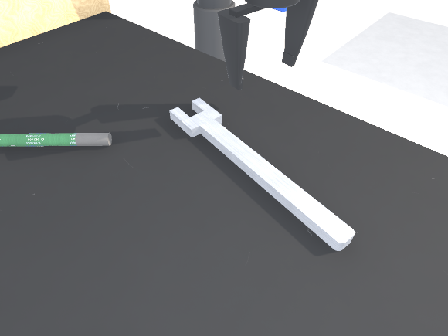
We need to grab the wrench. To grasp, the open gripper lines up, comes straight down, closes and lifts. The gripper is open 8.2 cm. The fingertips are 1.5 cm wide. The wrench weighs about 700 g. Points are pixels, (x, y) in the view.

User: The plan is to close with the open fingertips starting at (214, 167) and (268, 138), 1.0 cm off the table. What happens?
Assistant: It's held firmly, and lifts cleanly.
